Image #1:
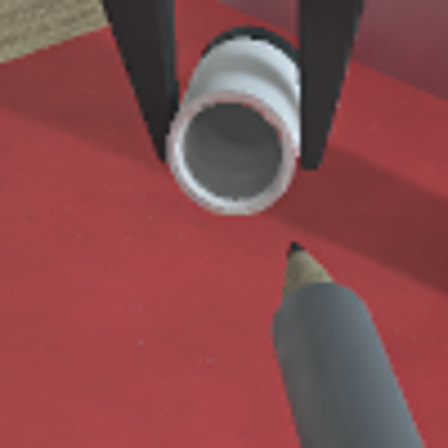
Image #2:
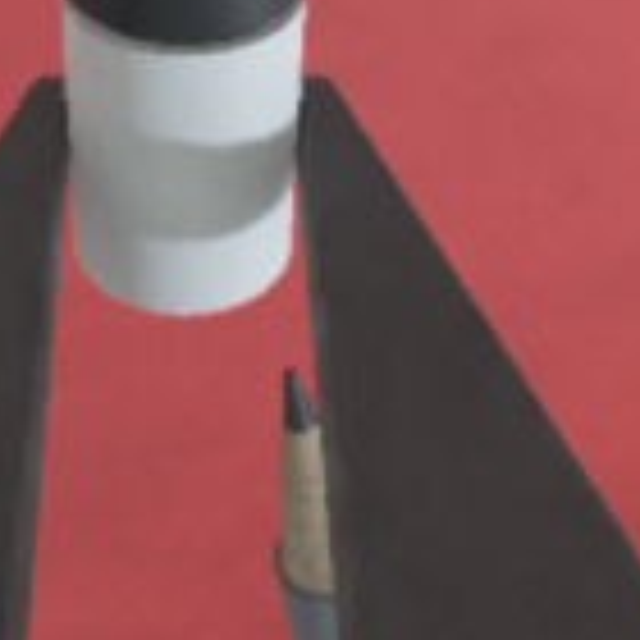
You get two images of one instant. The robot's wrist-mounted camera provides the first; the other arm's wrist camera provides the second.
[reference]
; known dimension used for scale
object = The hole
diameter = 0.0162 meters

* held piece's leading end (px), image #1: [293, 245]
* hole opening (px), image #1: [231, 154]
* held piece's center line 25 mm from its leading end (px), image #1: [316, 313]
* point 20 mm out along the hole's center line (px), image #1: [217, 201]
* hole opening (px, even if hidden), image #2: [182, 239]
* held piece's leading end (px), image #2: [289, 371]
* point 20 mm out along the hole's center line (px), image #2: [182, 385]
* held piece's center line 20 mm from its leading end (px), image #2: [316, 496]
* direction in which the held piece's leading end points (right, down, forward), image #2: [-0.19, -0.83, -0.53]
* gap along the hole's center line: 23.3 mm
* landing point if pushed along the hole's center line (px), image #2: [300, 205]
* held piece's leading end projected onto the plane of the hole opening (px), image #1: [303, 188]
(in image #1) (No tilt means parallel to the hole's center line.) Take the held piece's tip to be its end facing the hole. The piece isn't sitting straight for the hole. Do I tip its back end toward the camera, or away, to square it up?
Away
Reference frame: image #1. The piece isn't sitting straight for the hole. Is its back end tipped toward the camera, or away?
Toward
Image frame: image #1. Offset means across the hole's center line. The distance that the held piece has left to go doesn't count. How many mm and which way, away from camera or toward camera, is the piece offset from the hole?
2.2 mm away from the camera.
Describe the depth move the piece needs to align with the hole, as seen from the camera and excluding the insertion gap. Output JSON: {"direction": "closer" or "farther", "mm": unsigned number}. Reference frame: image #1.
{"direction": "closer", "mm": 2.2}
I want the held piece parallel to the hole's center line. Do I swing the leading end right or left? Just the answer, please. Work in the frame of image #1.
right
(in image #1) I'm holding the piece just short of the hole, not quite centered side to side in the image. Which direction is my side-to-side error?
Rightward.
